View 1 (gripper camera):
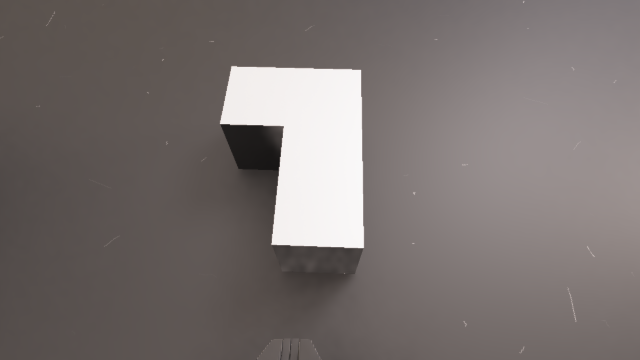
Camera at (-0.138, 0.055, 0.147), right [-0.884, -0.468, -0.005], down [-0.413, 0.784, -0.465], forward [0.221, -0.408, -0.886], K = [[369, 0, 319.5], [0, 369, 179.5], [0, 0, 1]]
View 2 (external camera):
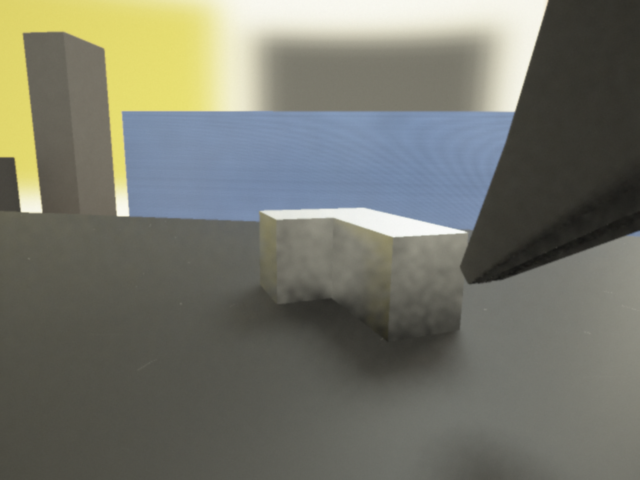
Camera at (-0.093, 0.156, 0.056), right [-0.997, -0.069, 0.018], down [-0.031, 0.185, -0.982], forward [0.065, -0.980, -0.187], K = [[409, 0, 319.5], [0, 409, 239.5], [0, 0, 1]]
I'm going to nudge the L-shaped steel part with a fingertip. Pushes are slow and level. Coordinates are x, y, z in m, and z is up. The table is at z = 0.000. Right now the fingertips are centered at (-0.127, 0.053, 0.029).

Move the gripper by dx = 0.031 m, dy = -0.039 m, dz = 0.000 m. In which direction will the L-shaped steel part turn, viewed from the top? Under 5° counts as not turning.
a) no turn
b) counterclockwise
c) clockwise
c
